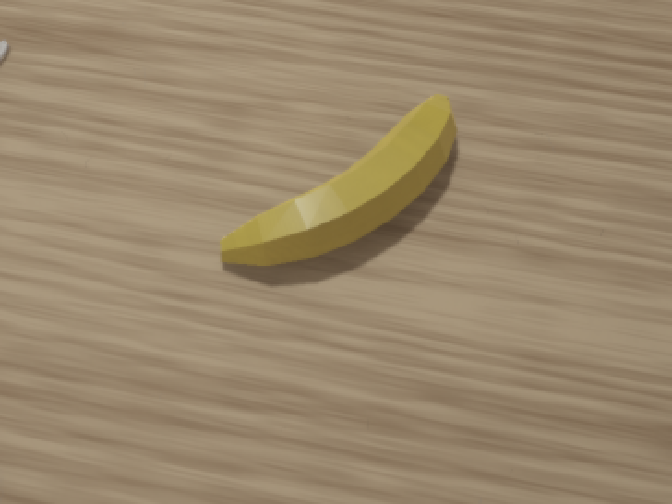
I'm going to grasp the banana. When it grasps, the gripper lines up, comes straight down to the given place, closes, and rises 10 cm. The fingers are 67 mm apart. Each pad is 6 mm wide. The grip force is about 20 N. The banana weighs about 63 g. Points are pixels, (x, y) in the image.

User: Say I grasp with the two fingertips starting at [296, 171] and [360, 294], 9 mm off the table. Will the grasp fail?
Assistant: No
